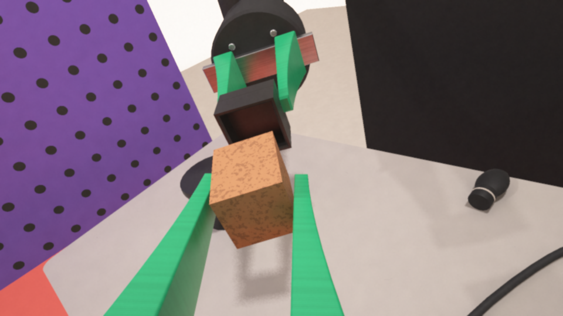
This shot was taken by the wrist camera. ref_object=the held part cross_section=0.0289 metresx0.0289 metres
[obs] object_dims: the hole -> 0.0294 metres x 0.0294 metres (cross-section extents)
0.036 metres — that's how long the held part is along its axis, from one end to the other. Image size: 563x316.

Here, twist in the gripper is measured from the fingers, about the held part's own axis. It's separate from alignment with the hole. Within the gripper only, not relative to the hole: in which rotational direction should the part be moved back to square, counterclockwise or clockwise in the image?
Clockwise
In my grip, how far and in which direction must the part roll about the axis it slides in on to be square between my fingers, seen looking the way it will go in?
15° clockwise
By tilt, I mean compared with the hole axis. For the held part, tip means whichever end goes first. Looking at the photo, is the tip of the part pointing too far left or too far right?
It's pointing too far left.
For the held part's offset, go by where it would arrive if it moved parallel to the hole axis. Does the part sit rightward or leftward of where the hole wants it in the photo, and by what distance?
Rightward, 1 mm
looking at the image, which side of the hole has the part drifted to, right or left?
right
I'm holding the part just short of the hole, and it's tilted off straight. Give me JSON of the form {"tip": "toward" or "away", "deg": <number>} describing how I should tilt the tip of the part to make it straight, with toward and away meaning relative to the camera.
{"tip": "toward", "deg": 2}
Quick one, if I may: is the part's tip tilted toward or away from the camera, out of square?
Away
